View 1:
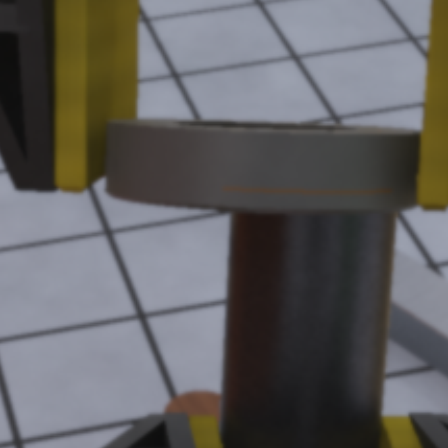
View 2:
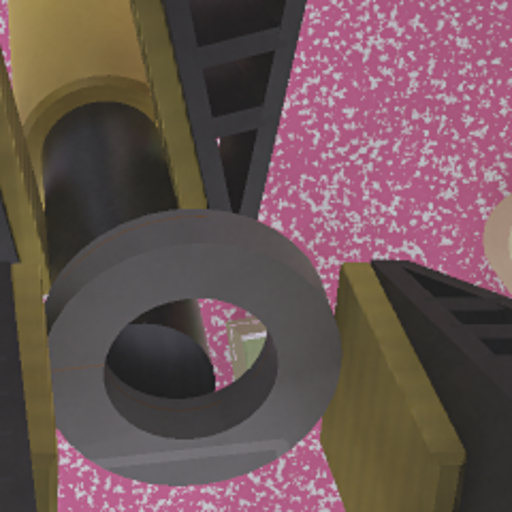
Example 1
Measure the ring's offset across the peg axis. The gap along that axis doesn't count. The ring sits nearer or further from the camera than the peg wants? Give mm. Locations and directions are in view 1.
Nearer, 5 mm.

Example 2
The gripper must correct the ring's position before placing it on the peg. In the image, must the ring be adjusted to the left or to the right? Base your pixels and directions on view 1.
To the right

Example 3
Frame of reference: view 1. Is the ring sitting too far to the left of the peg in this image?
Yes

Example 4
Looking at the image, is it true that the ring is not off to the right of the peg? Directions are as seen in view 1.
Yes
